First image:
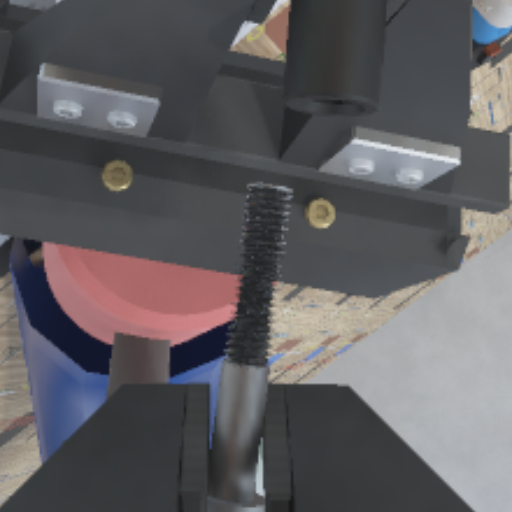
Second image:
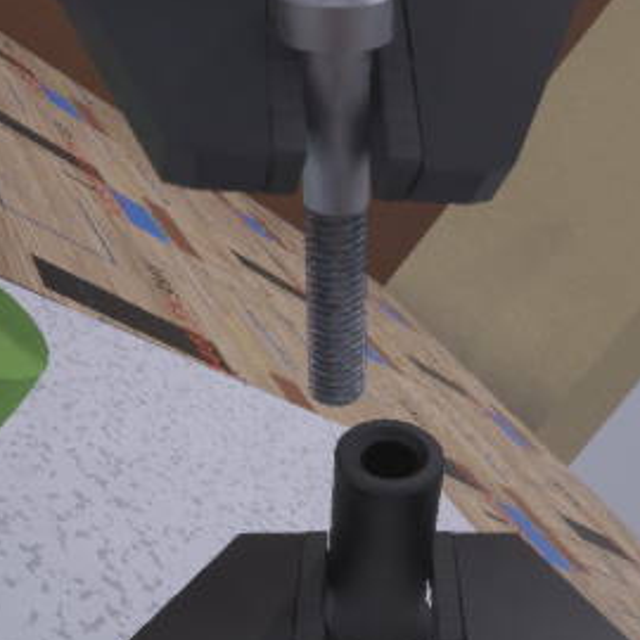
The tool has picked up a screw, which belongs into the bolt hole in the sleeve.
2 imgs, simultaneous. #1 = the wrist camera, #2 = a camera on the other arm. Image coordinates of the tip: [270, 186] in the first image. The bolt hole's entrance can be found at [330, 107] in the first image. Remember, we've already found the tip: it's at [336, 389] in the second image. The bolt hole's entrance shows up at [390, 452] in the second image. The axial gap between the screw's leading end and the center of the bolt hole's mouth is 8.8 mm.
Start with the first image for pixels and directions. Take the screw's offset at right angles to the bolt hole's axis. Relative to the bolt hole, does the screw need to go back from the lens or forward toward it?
Forward toward the lens, 0.9 mm.
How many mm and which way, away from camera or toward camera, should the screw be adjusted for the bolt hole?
0.9 mm toward the camera.
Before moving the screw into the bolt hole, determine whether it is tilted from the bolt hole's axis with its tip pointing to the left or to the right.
Right
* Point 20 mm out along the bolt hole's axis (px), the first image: [317, 301]
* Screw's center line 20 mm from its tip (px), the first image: [243, 384]
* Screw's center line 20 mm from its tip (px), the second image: [335, 176]
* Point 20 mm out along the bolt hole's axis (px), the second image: [408, 265]
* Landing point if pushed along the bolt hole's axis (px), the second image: [332, 466]
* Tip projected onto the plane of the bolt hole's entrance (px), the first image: [277, 104]
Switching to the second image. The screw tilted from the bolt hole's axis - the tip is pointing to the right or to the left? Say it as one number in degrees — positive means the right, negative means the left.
2.7
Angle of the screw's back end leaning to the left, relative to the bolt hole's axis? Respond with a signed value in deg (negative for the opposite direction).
2.7
